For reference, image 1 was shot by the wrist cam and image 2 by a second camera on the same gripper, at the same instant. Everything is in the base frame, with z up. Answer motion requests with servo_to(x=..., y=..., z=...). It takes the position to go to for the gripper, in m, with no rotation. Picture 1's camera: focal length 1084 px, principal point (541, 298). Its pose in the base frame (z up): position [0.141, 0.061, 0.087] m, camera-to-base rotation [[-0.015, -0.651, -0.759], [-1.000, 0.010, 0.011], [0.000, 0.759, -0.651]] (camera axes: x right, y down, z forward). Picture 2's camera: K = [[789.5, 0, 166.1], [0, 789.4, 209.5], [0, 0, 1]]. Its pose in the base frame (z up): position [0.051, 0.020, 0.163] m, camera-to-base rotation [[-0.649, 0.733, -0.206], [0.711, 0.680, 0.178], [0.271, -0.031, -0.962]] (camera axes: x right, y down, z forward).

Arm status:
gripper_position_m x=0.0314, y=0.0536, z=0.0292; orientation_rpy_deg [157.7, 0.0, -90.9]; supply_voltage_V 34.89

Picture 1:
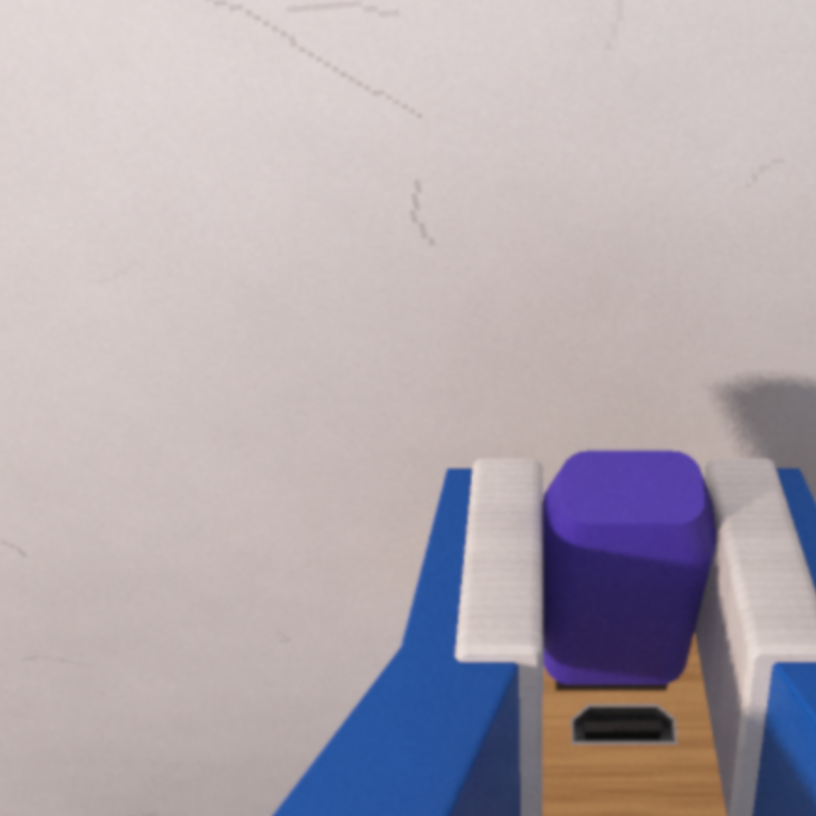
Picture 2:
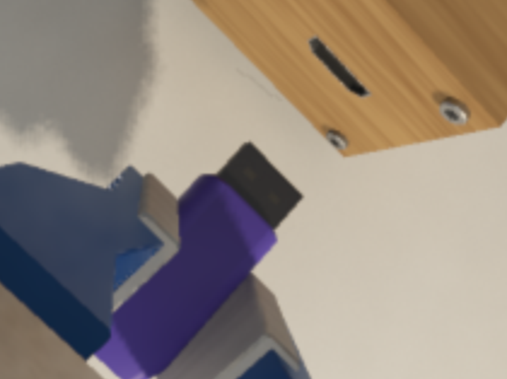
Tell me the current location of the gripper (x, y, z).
x=0.0314, y=0.0536, z=0.0292
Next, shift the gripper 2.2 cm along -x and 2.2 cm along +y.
servo_to(x=0.0094, y=0.0756, z=0.0292)
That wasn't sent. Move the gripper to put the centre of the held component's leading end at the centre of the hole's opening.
servo_to(x=0.0078, y=0.0508, z=0.0273)
